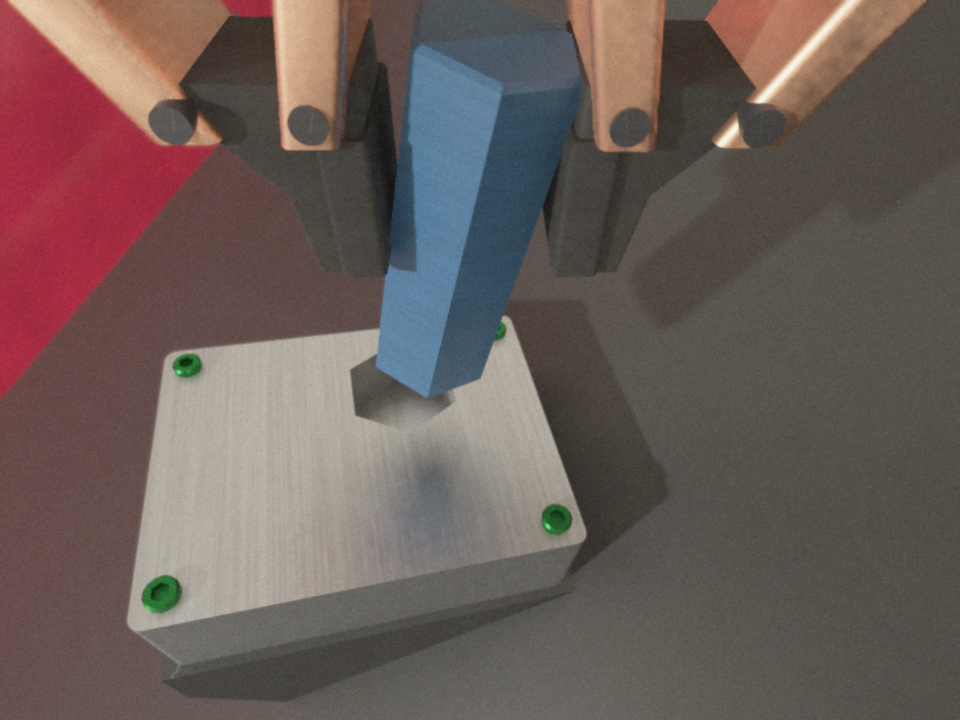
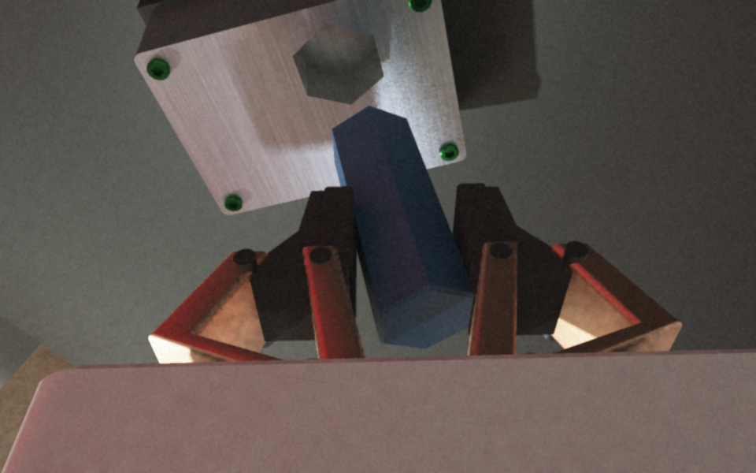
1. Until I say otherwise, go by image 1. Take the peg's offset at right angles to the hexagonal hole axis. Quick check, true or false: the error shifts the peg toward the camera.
True

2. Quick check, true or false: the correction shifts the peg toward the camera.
False

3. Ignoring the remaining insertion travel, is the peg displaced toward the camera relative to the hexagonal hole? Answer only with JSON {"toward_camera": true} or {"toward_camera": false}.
{"toward_camera": true}

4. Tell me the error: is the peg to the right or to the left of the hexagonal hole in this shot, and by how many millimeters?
To the right, 6.1 millimeters

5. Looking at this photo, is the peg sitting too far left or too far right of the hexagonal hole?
It's sitting too far right.

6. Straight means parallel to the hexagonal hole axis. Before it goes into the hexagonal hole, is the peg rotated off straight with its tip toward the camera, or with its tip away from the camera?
It's rotated with its tip away from the camera.

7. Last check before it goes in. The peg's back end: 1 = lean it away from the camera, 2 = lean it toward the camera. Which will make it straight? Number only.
1

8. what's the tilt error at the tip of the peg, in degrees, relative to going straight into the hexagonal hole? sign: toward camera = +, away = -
-3°

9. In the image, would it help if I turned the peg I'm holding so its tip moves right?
Yes

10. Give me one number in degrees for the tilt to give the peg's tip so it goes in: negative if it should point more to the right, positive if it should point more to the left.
-7°

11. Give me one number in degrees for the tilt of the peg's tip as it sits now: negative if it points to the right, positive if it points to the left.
+7°

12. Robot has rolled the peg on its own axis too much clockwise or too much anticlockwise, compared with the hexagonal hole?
clockwise

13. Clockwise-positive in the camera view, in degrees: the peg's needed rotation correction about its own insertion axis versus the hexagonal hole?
-12°
